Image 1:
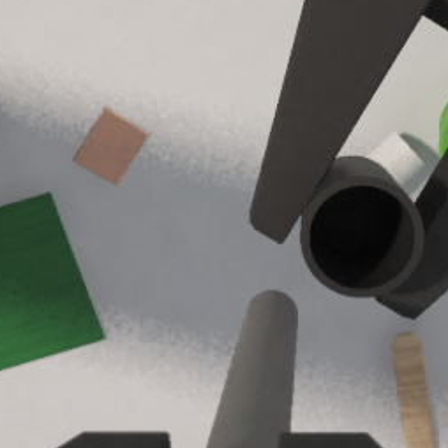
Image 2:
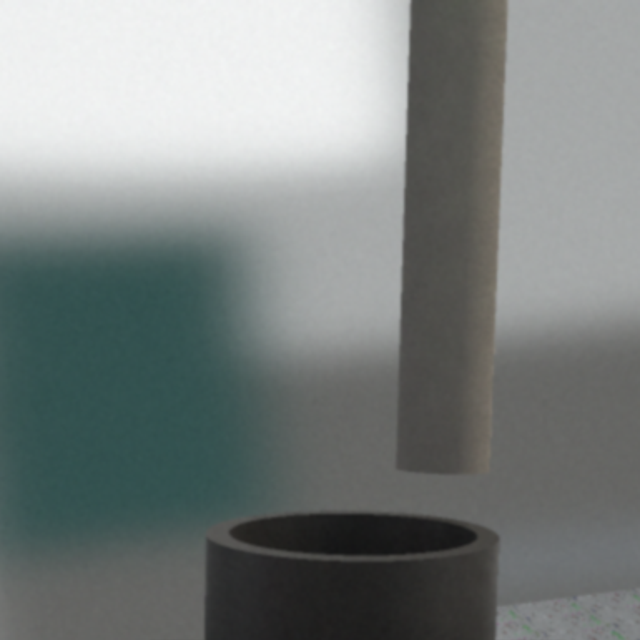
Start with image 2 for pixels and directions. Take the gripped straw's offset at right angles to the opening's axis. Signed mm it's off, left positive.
-6 mm

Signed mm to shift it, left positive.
6 mm

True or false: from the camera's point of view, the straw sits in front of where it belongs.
False

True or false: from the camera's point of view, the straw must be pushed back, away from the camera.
False
